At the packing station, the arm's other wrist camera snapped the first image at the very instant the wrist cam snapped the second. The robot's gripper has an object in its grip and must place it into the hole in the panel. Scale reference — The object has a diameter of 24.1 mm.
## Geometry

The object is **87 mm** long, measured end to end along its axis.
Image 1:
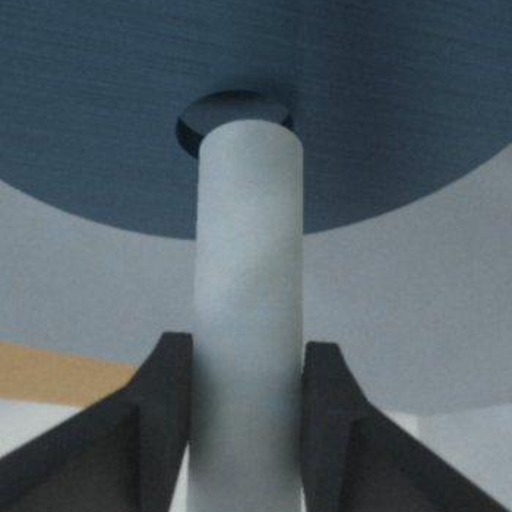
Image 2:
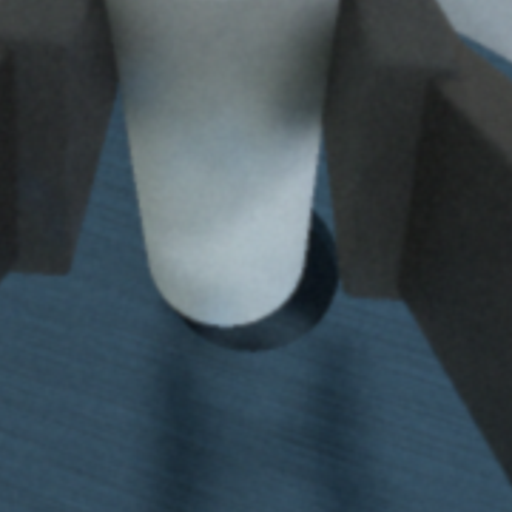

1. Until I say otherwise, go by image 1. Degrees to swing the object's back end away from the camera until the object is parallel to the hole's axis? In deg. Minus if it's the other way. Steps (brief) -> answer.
If it were straight, the object would be seen about 55° from end-on
It's seen about 55° from end-on
Its back end leans 55 - 55 = 0°
So: 0
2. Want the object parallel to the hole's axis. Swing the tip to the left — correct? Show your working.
Tip at [251, 147]
50 mm back along its center line: [247, 352]
If it were straight, that would be at [258, 352]
The difference has a component of 11.3 px to the left
At about 4.57 px/mm, that's 11.3 / 4.57 = 2.5 mm
Its back end leans asin(2.5 / 50) = 3° that way, so its tip points to the right
So: yes
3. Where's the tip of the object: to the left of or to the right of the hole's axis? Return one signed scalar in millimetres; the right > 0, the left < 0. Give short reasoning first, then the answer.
Tip at [251, 147], hole at [234, 132]
Gap along the axis ≈ 3.9 mm
Pushed straight in, it lands at [251, 132]
Its miss has a component of 16.3 px to the right
Scale that way ≈ 4.24 px/mm
Offset = 16.3 / 4.24 = 3.8 mm
So: +3.8
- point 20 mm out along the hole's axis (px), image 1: [236, 210]
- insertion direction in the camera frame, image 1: [-0.02, -0.98, 0.18]
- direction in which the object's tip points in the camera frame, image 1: [0.02, -0.98, 0.18]
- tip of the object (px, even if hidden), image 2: [226, 255]
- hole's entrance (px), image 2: [251, 265]
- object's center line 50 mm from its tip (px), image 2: [223, 89]
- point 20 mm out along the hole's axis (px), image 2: [246, 211]
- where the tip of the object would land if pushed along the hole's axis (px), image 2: [227, 264]
